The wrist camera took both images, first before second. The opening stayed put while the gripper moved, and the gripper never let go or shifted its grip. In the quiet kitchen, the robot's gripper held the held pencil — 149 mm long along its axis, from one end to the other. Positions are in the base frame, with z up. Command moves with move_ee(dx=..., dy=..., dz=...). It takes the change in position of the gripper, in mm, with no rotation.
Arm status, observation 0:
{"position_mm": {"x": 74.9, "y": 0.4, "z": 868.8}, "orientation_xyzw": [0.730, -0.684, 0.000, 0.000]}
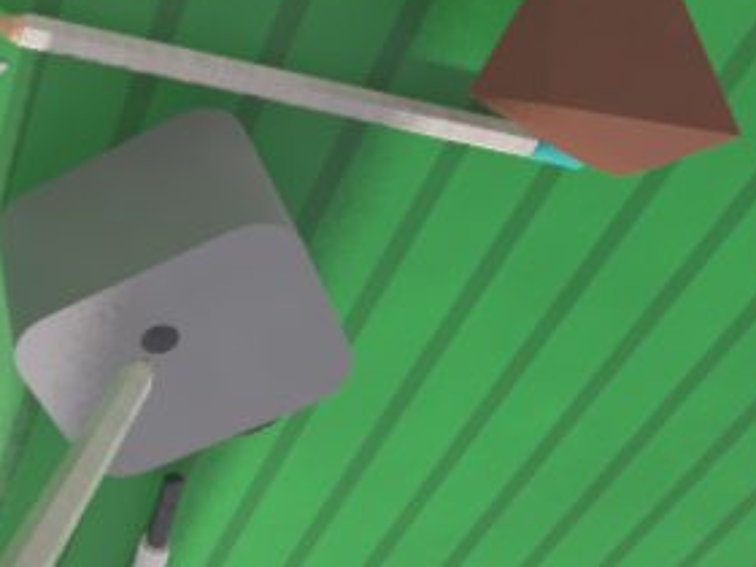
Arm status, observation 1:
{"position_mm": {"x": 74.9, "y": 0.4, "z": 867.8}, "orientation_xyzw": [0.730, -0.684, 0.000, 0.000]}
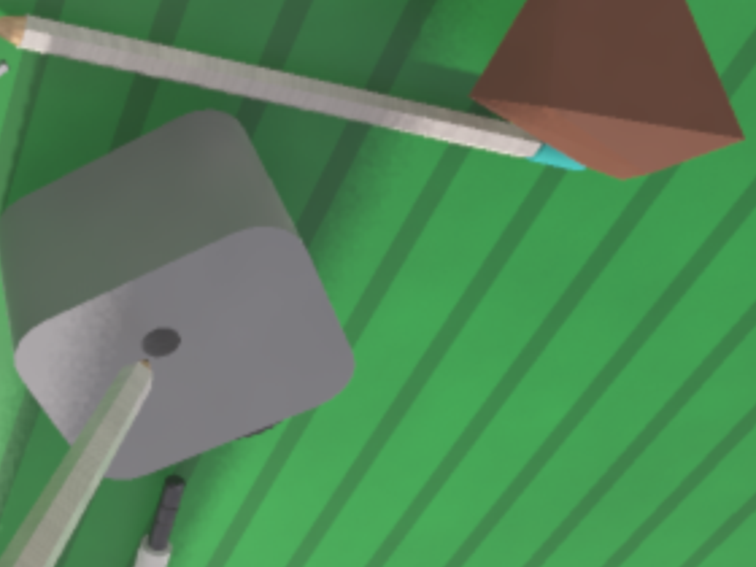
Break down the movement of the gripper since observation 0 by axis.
{"x": 0.0, "y": 0.0, "z": -1.0}
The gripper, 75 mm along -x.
move_ee(dx=-75.0, dy=0.0, dz=0.0)
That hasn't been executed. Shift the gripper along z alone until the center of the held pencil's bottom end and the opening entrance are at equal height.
move_ee(dx=0.0, dy=0.0, dz=-2.3)
